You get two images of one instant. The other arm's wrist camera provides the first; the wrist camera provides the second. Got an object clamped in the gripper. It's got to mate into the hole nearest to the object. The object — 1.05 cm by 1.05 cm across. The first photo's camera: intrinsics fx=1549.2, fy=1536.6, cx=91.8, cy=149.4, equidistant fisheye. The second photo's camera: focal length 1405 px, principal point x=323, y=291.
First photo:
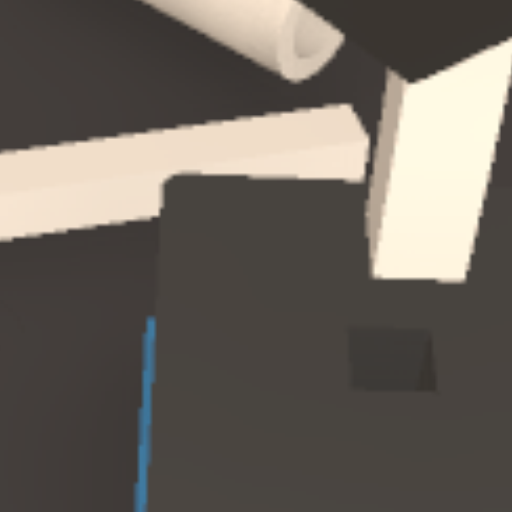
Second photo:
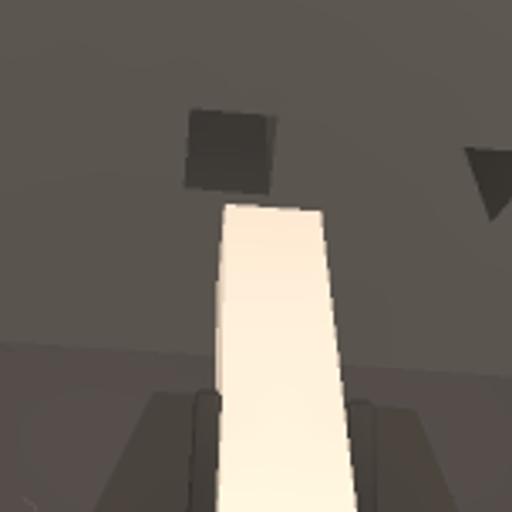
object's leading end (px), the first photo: x=414, y=246
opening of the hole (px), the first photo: x=391, y=358
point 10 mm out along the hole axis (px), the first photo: x=402, y=304
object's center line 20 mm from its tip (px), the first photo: x=440, y=110
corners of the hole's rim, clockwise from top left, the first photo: x=346, y=326, x=430, y=328, x=437, y=392, x=351, y=389
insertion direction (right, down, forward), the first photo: [0.00, 0.76, 0.65]
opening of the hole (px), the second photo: x=230, y=152
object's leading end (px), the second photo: x=268, y=250
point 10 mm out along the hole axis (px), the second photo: x=229, y=185
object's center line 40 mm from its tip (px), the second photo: x=277, y=462
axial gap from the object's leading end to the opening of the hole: 24.0 mm
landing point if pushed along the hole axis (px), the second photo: x=264, y=163
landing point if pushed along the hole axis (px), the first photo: x=386, y=384
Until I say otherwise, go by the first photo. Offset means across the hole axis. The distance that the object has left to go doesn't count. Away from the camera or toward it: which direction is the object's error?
Toward the camera.
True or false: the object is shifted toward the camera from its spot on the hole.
True
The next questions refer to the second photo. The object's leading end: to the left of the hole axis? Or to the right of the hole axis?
right
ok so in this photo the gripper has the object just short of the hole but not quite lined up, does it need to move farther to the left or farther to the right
farther to the left
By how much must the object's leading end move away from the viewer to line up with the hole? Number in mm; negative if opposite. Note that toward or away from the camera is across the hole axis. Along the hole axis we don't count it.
-1.5
